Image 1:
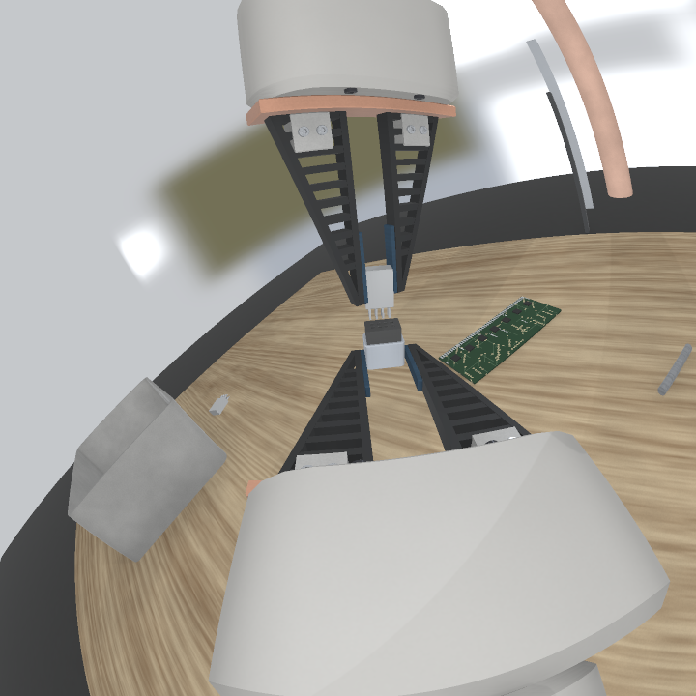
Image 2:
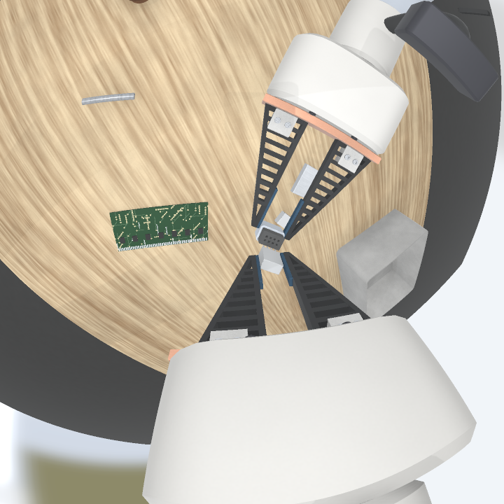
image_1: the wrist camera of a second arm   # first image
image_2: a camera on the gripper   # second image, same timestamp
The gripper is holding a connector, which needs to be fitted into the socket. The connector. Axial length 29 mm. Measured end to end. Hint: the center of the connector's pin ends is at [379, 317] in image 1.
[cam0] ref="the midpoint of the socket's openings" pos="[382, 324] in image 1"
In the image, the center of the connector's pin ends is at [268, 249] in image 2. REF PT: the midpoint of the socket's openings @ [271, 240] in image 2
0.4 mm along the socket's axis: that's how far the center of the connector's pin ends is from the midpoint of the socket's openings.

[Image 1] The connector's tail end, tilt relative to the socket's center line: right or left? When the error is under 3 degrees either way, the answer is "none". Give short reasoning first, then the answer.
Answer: Tip at [379, 317]
20 mm back along its center line: [378, 283]
If it were straight, that would be at [377, 283]
The difference has a component of 0.8 px right
At about 1.91 px/mm, that's 0.8 / 1.91 = 0.4 mm
Its tail end leans asin(0.4 / 20) = 1° that way, so its tip points left
=> none
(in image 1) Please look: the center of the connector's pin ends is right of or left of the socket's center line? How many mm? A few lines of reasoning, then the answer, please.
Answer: Tip at [379, 317], socket at [382, 324]
Gap along the axis ≈ 0.4 mm
Pushed straight in, it lands at [379, 317]
Its miss has a component of 2.6 px left
Scale that way ≈ 1.84 px/mm
Offset = 2.6 / 1.84 = 1.4 mm
=> Left, 1.4 mm
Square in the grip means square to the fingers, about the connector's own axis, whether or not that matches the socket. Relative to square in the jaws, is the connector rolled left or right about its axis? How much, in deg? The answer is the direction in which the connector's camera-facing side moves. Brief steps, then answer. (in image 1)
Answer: Across its tip, its midline runs from [369, 318] to [389, 316]
Square in the fingers, that would run from [370, 320] to [387, 314]
So it's rolled about 26° left
=> Left, 26 degrees
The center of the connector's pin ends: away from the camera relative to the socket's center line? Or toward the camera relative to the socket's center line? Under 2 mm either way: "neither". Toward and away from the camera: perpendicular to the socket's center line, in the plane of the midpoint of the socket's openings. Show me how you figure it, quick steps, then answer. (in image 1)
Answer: Image 1: tip at [379, 317], socket at [382, 324]
Image 2: tip at [268, 249], socket at [271, 240]
Let g be the gap along the axis, d the offset away from image 1's camera, and s the offset to the right in image 1
s ≈ -1.4 mm
In image 1 it looks 4.3 mm out along the axis: 0.87 g + 0.5 d = 4.3
In image 2 it looks -5.0 mm across the axis (right is positive): -0.74 d - 0.67 s = -5.0
Solving: g = 0.3 mm, d = 8.0 mm
=> Away
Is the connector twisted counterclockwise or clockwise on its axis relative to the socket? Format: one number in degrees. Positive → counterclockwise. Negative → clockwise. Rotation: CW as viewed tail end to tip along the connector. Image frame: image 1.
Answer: 1
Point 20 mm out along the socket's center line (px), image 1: [380, 290]
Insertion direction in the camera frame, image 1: [0.11, 0.83, 0.55]
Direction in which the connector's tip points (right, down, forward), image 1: [0.08, 0.84, 0.53]
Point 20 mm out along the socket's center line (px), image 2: [275, 251]
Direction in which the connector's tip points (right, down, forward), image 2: [-0.02, -0.44, 0.90]
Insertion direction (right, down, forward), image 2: [-0.05, -0.43, 0.90]
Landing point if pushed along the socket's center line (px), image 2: [268, 249]
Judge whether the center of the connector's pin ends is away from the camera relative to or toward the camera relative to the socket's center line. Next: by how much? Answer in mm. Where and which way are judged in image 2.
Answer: Away, 6.6 mm
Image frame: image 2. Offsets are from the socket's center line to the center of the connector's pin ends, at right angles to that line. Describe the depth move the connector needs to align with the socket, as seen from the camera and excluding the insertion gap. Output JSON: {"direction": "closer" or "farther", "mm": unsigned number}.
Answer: {"direction": "closer", "mm": 6.6}
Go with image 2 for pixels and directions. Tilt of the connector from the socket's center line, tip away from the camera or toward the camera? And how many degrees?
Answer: 0 degrees
